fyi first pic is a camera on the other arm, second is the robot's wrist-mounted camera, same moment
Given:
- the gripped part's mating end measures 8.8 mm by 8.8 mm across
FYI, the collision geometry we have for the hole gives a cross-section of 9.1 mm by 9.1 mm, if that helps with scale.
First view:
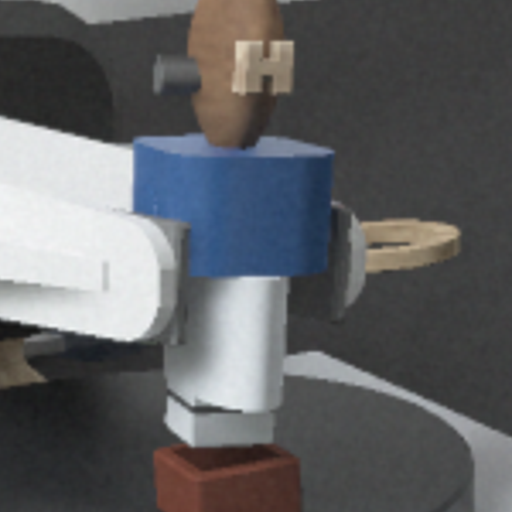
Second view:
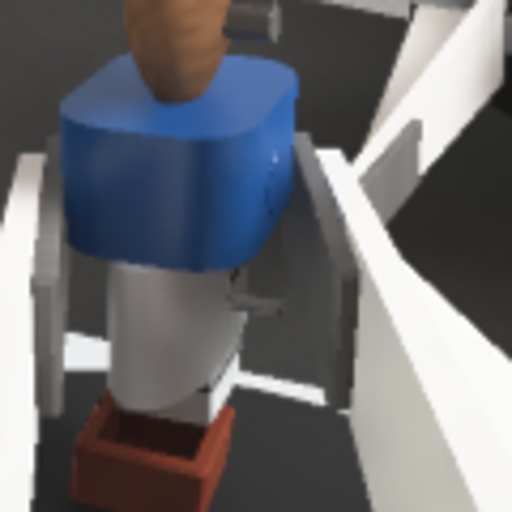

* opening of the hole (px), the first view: [225, 453]
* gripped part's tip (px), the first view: [218, 435]
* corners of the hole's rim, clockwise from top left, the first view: [169, 449], [246, 434], [282, 456], [203, 472]
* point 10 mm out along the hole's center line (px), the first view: [219, 362]
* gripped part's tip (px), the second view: [179, 394]
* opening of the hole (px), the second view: [157, 423]
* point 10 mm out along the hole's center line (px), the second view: [170, 332]
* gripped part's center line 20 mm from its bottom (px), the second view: [180, 198]
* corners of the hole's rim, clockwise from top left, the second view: [123, 387], [216, 409], [194, 461], [95, 437]
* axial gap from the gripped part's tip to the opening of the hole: 2.6 mm
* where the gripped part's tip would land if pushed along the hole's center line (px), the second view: [175, 417]
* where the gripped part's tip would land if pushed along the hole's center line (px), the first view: [220, 459]

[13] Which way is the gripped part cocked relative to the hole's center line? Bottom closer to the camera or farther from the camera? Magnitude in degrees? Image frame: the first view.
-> 3° closer

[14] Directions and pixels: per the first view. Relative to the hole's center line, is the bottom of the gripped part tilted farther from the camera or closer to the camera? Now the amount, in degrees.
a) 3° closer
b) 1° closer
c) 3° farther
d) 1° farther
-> a

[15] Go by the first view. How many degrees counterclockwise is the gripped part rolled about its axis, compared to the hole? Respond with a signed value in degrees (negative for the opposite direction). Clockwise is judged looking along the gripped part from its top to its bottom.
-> -5

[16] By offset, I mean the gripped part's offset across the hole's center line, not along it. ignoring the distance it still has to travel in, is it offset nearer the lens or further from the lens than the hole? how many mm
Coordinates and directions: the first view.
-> nearer the lens, 2.0 mm

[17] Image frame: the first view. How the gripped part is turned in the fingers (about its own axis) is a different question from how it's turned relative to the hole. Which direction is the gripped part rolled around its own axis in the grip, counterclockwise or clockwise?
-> clockwise

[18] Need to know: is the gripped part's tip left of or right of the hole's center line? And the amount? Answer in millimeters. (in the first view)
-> 0.6 mm left

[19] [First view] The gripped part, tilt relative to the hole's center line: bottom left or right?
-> left

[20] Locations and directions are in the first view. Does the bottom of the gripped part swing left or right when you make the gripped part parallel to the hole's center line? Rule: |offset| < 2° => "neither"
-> right

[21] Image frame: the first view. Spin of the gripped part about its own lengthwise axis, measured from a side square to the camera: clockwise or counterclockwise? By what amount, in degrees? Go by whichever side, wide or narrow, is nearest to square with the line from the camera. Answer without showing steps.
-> 20° counterclockwise

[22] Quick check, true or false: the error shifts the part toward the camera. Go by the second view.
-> False

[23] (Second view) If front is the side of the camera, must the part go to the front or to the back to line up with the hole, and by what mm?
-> To the front, 1.3 mm.
